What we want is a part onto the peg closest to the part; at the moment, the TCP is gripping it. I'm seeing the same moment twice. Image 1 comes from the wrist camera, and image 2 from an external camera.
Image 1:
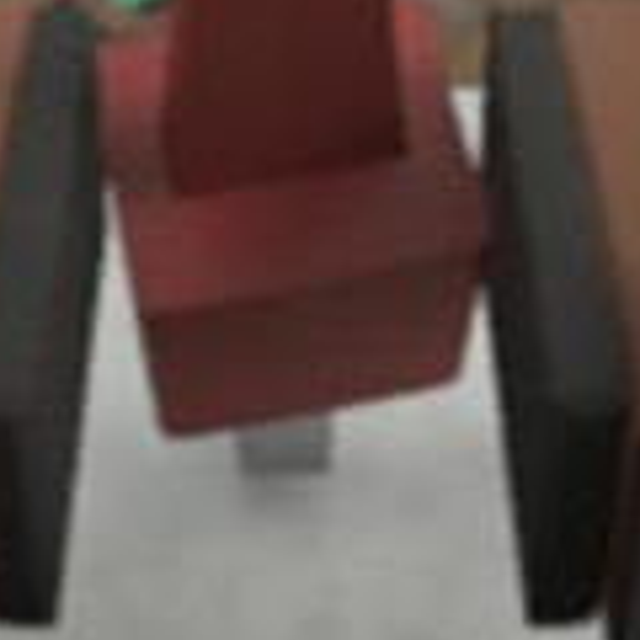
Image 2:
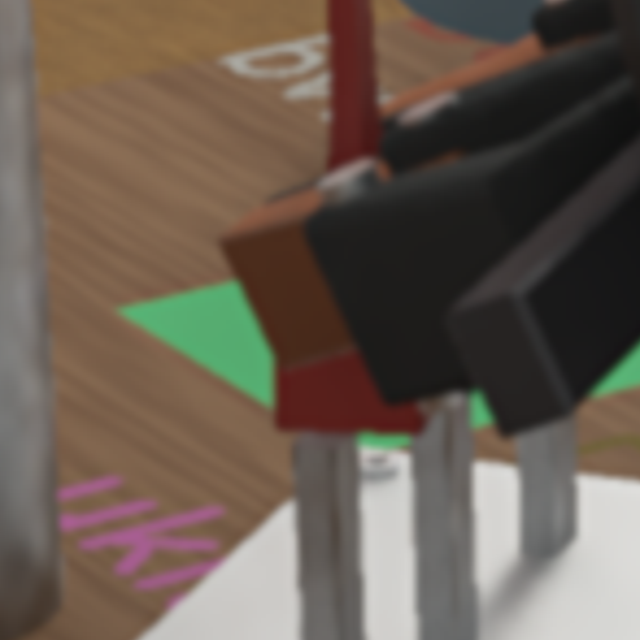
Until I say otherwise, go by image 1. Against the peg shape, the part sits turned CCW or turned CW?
CCW
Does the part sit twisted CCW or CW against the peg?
It sits twisted 12° CCW.
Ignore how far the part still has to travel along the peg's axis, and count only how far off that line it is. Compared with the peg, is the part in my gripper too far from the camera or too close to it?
It's too close to the camera.
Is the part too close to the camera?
Yes.
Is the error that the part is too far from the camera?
No
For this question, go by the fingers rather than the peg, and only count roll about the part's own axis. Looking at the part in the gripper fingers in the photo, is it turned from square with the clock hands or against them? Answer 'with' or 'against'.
against
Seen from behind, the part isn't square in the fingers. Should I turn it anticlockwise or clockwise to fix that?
clockwise
